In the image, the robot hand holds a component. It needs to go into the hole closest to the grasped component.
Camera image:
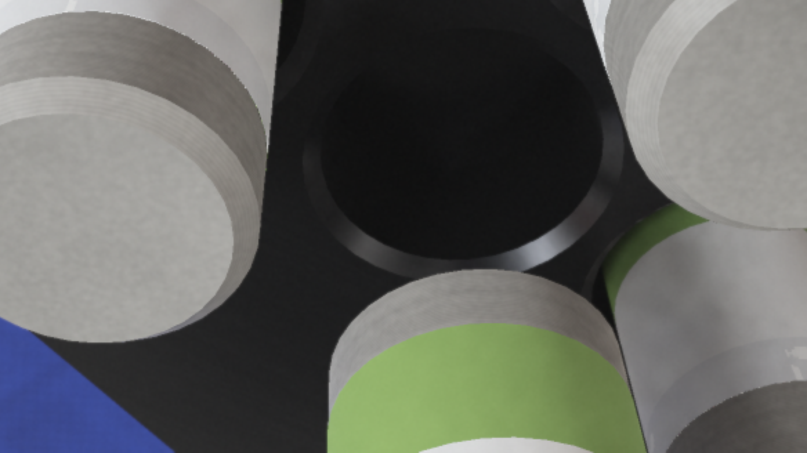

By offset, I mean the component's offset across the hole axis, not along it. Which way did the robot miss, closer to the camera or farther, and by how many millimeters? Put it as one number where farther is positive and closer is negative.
+2.0 mm
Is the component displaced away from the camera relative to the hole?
Yes
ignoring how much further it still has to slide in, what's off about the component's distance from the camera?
it's too far
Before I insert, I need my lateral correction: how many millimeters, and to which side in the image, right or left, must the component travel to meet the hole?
1.4 mm, right
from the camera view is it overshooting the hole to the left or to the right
to the left
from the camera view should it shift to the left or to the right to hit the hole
to the right
